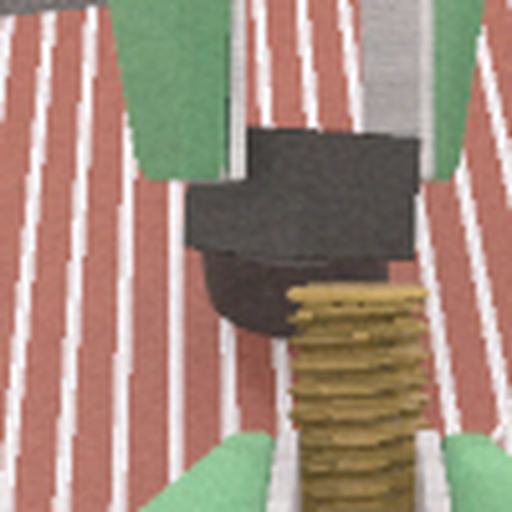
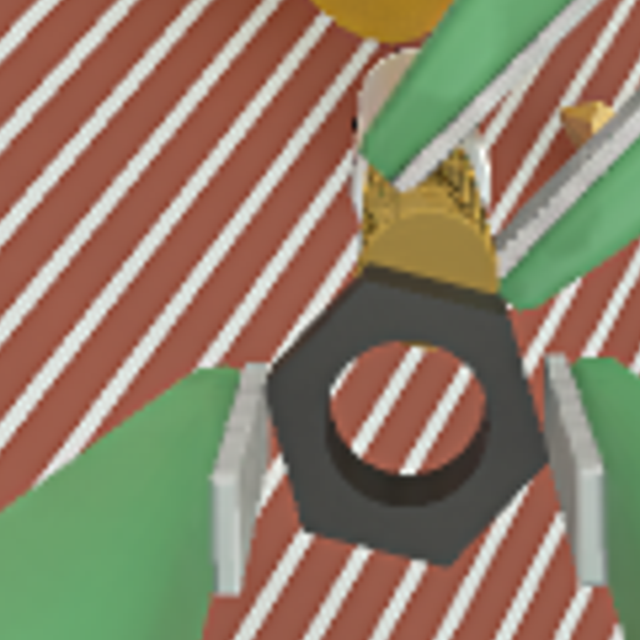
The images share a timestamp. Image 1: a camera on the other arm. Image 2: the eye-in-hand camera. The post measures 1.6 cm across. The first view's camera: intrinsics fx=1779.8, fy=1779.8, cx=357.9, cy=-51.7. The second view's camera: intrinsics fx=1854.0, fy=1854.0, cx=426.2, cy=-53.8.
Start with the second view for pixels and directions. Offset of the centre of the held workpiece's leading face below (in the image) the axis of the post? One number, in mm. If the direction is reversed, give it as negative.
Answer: 11.7

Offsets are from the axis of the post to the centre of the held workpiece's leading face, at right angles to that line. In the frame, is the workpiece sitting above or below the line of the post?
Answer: Below

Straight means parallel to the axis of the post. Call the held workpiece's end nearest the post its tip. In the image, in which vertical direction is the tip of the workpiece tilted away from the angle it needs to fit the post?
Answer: Down

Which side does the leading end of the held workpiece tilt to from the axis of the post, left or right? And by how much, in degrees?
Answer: Right, 1°
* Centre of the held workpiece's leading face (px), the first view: (298, 249)
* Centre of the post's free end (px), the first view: (358, 287)
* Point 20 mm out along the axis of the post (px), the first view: (357, 101)
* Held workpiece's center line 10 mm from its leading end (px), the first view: (304, 161)
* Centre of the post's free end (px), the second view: (428, 279)
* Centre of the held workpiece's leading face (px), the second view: (407, 396)
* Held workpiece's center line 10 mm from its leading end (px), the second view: (406, 416)
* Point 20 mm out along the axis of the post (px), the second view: (431, 325)
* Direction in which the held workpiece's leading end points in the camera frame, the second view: [-0.01, 0.03, 1.00]
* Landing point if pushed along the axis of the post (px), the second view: (407, 386)
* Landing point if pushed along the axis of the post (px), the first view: (298, 283)

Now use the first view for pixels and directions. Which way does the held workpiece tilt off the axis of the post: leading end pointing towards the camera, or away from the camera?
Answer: Away

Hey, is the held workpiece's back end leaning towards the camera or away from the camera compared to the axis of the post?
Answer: Towards
